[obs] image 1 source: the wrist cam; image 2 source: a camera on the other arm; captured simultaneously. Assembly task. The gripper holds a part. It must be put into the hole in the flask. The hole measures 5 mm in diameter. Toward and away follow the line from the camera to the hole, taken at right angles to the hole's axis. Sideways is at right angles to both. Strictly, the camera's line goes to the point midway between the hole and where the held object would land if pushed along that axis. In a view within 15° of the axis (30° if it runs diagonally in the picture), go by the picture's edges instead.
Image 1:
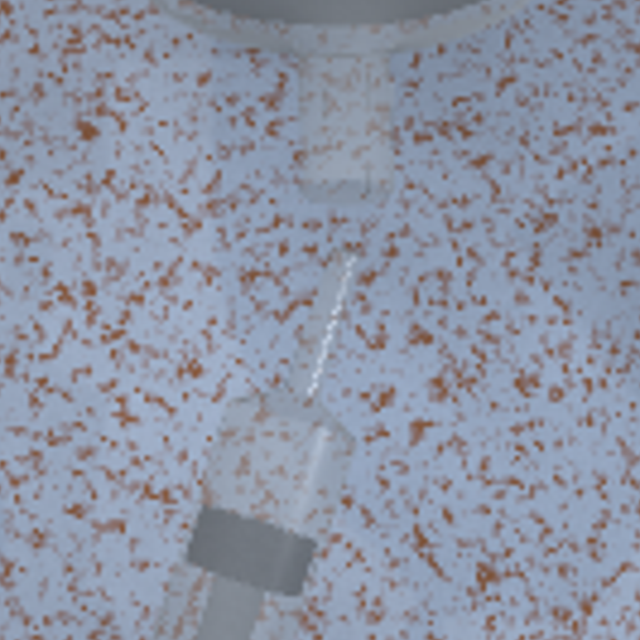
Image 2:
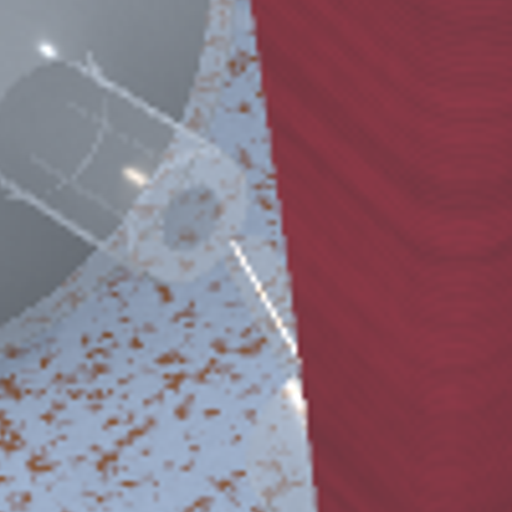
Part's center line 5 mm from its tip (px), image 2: (273,299)
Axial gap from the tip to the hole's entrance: 6.6 mm
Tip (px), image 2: (247,254)
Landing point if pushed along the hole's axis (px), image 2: (189,217)

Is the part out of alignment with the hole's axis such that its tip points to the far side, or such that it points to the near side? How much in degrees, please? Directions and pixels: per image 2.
5° to the far side

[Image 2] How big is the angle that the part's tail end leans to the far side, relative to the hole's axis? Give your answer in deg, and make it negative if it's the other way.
-5
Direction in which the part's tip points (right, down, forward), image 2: [-0.45, -0.61, 0.65]
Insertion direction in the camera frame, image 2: [-0.69, -0.39, 0.60]

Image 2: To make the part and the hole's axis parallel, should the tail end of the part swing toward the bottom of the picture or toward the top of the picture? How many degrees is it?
19° up
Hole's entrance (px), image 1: (347,193)
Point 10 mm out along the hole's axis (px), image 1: (348,282)
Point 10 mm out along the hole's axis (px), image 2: (280,275)
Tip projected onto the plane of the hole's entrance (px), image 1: (345,192)
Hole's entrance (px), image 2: (191,219)
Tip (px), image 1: (346,251)

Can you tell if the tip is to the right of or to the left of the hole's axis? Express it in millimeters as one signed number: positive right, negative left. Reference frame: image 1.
-0.2
